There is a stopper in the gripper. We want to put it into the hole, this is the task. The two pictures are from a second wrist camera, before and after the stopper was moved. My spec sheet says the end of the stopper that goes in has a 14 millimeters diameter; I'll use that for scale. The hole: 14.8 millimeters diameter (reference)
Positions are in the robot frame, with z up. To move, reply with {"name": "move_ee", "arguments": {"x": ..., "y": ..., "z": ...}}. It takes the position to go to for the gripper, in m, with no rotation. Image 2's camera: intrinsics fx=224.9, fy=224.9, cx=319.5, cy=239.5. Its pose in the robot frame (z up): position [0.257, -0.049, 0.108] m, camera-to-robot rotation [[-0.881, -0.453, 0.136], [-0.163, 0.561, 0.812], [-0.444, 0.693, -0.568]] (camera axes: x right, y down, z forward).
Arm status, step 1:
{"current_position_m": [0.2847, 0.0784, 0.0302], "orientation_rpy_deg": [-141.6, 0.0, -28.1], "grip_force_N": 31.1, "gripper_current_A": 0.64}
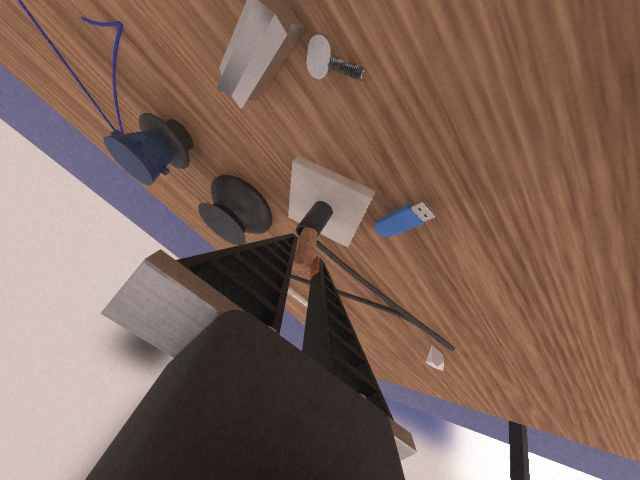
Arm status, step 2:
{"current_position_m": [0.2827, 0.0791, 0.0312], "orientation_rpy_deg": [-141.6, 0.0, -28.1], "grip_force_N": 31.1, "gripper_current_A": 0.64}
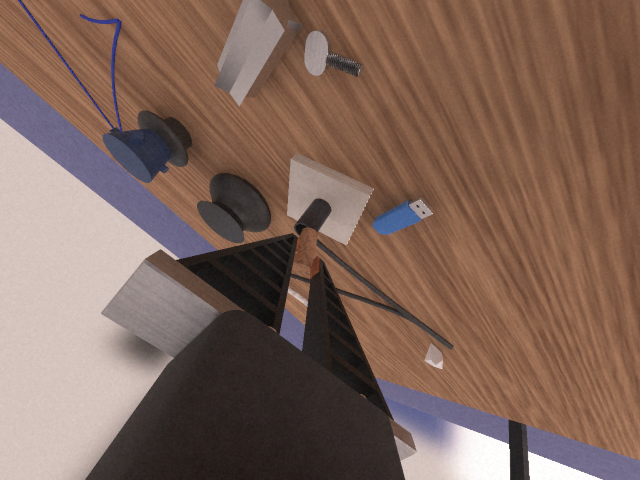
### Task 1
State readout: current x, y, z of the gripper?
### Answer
[0.2827, 0.0791, 0.0312]
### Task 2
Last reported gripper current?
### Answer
0.64 A
